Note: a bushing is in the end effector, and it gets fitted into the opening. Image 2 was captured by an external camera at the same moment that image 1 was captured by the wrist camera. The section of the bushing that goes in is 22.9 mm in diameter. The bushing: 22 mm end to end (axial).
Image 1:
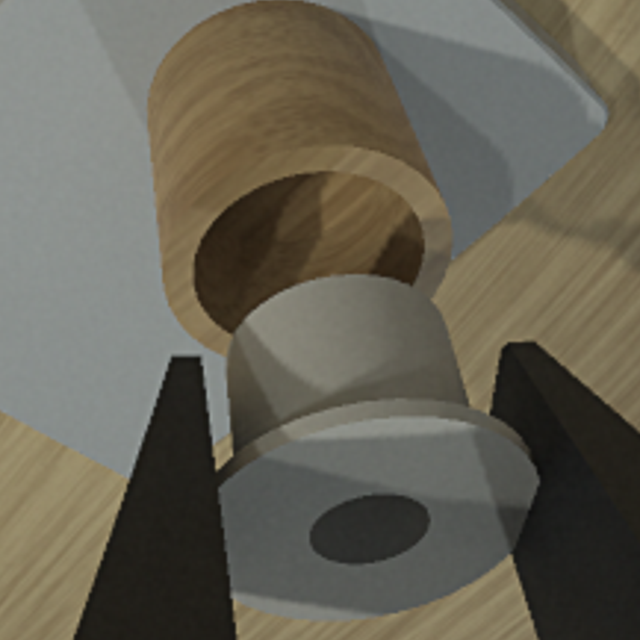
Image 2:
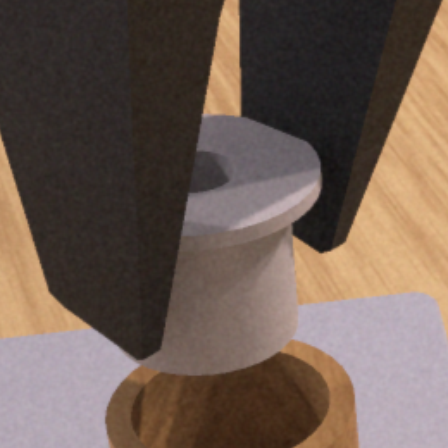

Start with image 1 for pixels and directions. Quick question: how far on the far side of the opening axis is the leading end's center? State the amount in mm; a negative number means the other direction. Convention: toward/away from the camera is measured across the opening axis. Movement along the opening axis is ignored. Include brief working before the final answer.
Image 1: leading end at (337, 357), opening at (310, 265)
Image 2: leading end at (207, 324), opening at (231, 404)
Let g be the gap along the axis, d the offset away from image 1's camera, and s the offset to the right in image 1
s ≈ 0.5 mm
In image 1 it looks 9.9 mm out along the axis: 0.67 g + 0.74 d = 9.9
In image 2 it looks -1.6 mm across the axis (right is positive): -0.83 d - 0.56 s = -1.6
Solving: g = 13.0 mm, d = 1.6 mm
=> +1.6
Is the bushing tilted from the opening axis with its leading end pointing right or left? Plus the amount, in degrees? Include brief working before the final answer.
Leading end at (337, 357)
20 mm back along its center line: (366, 513)
If it were straight, that would be at (375, 512)
The difference has a component of 9.1 px left
At about 11.29 px/mm, that's 9.1 / 11.29 = 0.8 mm
Its rear end leans asin(0.8 / 20) = 2° that way, so its leading end points right
=> right, 2°
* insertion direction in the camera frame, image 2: [-0.04, 0.80, 0.59]
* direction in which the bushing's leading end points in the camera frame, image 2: [-0.05, 0.83, 0.56]
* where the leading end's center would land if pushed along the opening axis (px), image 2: (219, 404)
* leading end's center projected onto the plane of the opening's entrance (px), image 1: (316, 275)
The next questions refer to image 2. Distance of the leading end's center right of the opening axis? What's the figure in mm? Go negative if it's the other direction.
-1.6
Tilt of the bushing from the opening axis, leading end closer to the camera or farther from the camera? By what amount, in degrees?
closer, 2°
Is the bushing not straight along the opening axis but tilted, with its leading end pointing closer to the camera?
yes
